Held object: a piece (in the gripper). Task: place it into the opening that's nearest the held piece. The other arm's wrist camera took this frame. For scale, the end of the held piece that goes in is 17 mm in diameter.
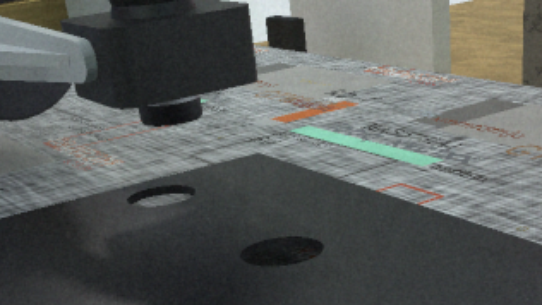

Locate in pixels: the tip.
(172, 119)
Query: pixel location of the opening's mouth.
(161, 195)
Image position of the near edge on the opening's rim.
(162, 205)
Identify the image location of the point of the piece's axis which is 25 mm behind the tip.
(154, 19)
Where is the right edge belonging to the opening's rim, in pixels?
(195, 190)
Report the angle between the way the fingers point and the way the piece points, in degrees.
90.0°
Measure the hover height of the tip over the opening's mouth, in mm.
19 mm
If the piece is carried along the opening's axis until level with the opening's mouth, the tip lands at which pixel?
(184, 189)
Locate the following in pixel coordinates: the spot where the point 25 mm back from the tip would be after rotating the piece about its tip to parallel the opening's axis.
(154, 19)
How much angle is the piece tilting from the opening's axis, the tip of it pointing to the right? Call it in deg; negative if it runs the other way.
0.0
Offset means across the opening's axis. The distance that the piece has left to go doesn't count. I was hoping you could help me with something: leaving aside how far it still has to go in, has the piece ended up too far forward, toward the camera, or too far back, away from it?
back
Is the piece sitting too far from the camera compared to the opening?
Yes
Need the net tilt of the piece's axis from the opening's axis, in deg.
0.0°
